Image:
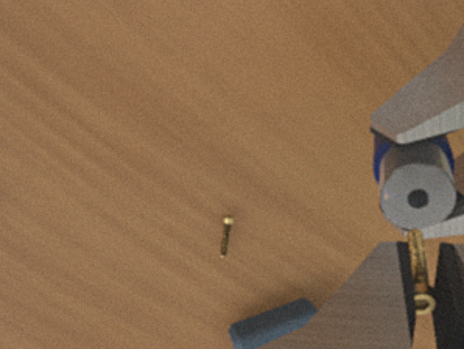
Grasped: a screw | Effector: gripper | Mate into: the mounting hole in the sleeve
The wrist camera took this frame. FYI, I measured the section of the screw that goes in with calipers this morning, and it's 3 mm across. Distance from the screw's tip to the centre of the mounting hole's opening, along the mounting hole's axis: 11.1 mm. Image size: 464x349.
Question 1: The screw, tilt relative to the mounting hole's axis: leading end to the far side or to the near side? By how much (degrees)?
0.0°
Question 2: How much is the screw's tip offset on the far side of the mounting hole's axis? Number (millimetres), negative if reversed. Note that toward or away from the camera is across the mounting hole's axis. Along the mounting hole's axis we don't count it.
0
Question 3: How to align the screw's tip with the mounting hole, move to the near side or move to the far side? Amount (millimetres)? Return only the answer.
0 mm
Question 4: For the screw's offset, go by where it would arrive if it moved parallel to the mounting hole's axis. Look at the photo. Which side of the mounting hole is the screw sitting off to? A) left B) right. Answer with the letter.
A
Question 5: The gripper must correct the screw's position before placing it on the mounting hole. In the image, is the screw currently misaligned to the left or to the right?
To the left
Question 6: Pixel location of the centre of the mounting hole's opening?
[418, 198]
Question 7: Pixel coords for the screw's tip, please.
[414, 234]
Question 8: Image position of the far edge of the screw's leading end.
[415, 241]
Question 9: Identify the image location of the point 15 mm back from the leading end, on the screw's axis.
[420, 294]
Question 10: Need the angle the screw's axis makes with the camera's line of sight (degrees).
36.1°
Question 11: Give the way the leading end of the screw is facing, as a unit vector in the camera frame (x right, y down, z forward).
[0.08, -0.46, 0.89]
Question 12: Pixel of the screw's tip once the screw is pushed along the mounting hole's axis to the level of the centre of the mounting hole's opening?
[411, 201]
